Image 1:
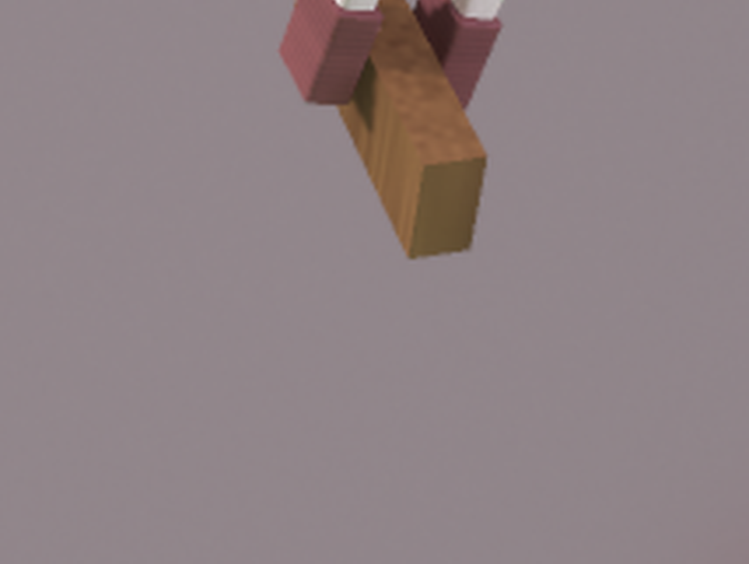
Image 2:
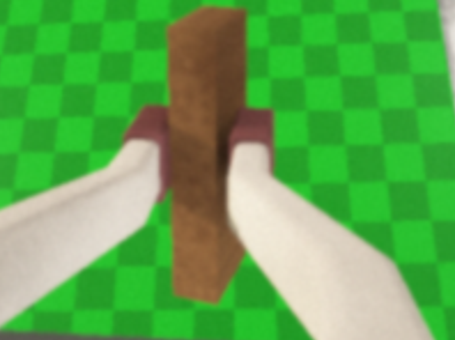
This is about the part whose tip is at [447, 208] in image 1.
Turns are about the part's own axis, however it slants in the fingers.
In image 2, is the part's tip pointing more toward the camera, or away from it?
Away
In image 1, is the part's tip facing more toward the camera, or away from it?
Toward
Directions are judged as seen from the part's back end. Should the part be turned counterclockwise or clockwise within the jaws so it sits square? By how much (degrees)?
14° counterclockwise
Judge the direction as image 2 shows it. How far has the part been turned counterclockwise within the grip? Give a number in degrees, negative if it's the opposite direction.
-14
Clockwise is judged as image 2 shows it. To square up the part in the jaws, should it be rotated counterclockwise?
Yes
